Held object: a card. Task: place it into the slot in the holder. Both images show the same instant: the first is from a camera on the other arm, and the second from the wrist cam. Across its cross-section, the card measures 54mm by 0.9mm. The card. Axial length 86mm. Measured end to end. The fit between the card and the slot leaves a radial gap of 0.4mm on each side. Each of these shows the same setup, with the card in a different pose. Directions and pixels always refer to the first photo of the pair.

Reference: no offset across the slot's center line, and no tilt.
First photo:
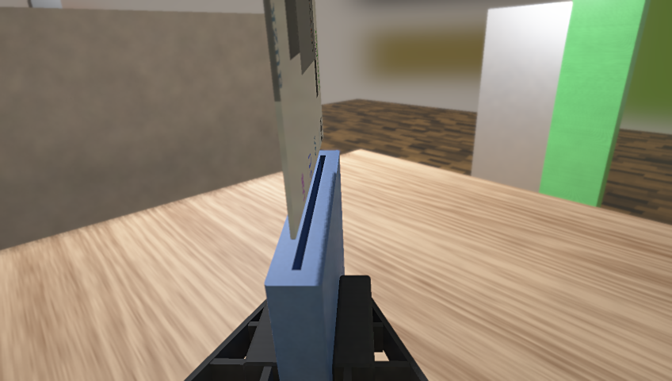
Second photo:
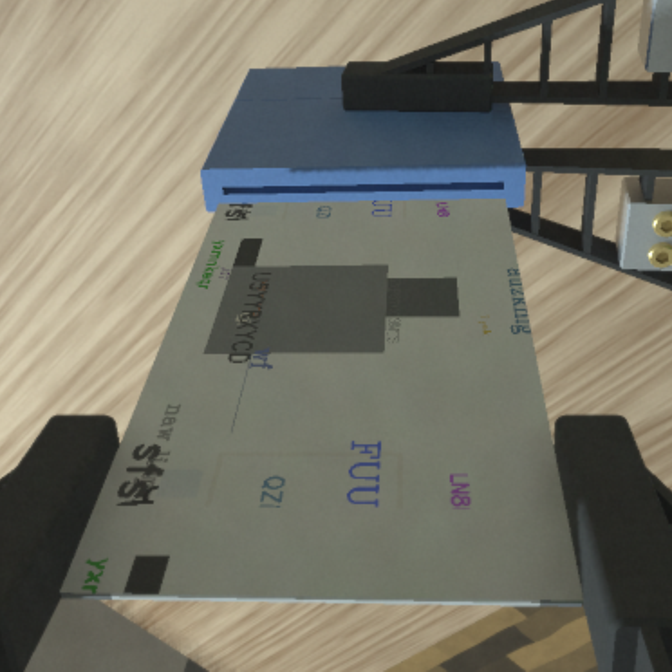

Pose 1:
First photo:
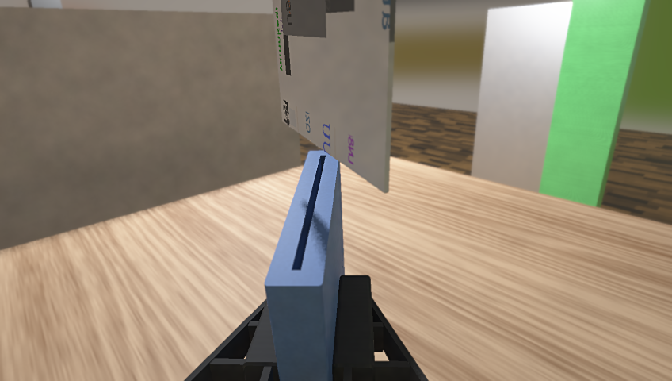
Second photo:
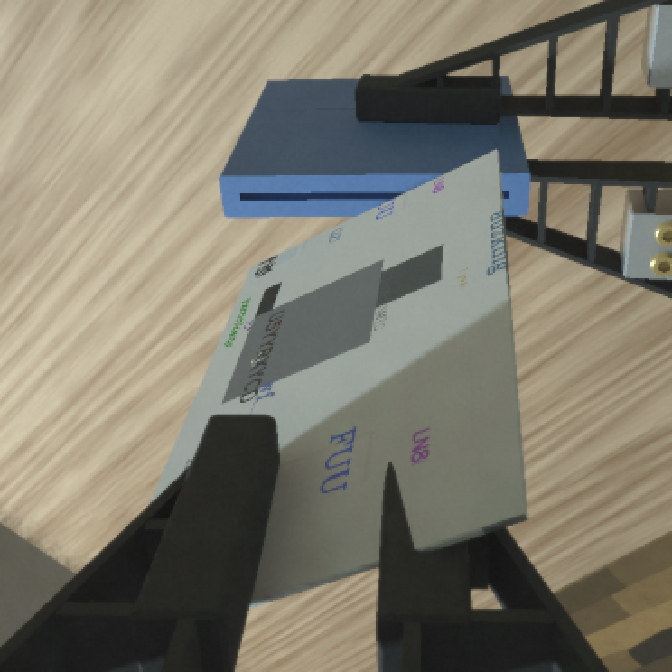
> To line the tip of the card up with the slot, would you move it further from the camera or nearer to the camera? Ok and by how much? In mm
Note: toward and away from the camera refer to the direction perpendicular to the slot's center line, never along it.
0.4 mm further
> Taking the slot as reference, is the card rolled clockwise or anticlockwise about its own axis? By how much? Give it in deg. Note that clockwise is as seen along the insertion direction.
28° anticlockwise
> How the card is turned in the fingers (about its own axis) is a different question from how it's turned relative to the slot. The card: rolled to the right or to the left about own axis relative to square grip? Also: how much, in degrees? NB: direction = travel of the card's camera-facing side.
28° right
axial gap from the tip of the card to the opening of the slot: 12.0 mm

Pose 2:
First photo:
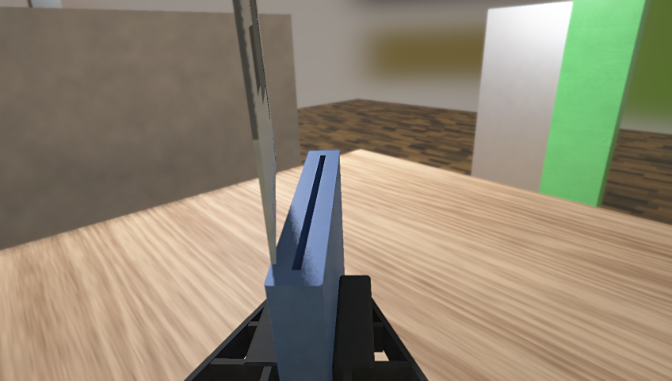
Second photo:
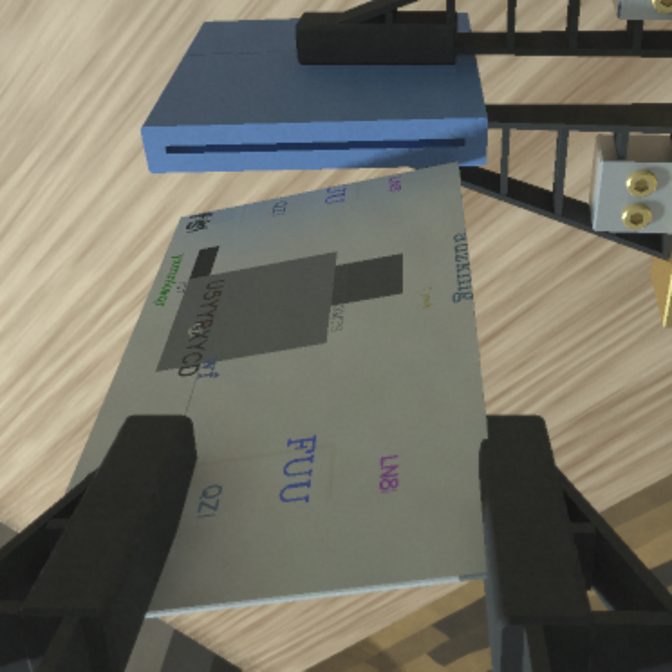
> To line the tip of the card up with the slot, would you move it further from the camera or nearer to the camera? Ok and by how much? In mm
2.2 mm nearer
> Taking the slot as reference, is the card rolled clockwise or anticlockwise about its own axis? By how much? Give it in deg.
11° anticlockwise
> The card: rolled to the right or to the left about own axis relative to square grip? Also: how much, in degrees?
11° right
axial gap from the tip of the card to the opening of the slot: 0.2 mm

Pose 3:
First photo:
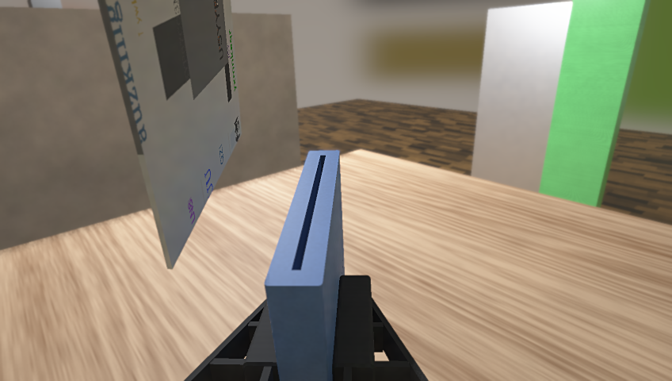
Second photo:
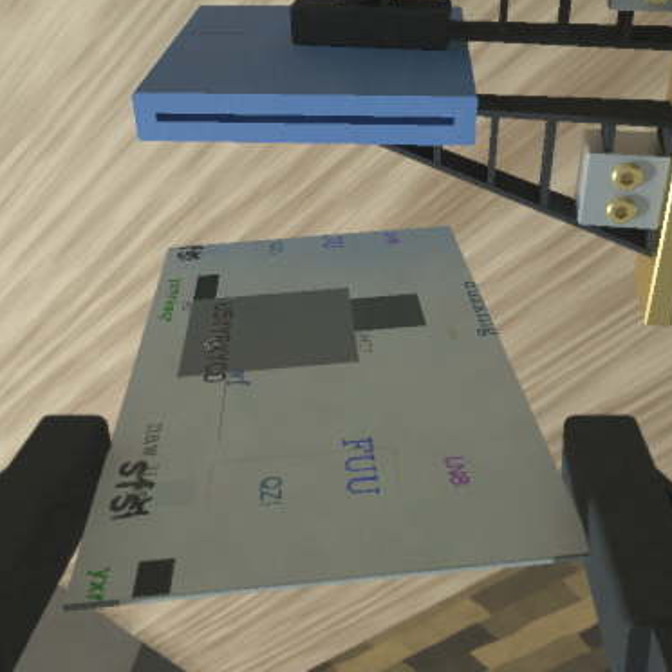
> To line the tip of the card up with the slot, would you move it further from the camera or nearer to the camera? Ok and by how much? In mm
5.7 mm nearer
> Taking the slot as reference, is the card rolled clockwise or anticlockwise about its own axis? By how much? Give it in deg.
2° anticlockwise
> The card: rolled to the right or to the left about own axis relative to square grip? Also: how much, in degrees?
0°
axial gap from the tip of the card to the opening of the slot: 3.9 mm

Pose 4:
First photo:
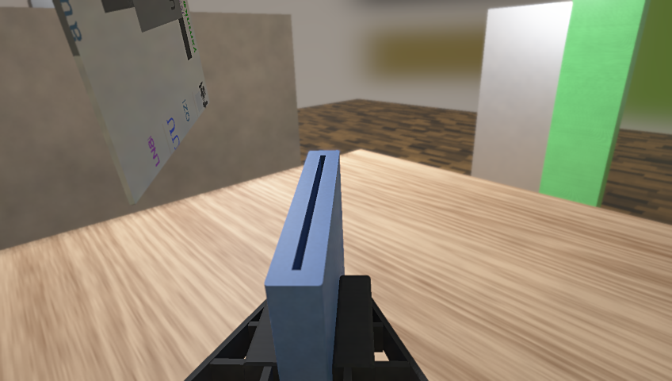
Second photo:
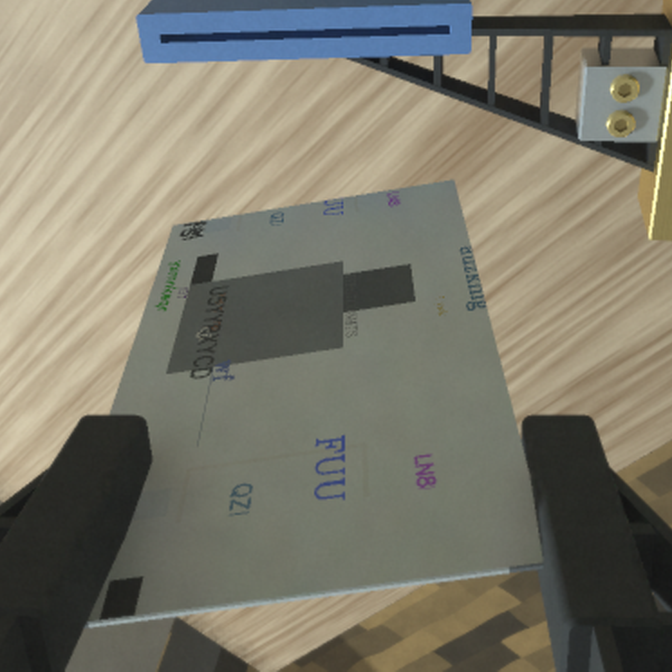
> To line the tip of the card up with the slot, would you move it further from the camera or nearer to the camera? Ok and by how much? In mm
7.7 mm nearer
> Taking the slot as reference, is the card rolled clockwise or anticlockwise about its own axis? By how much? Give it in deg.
7° anticlockwise
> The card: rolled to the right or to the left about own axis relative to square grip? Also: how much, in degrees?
7° right
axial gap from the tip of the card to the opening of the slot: 15.0 mm
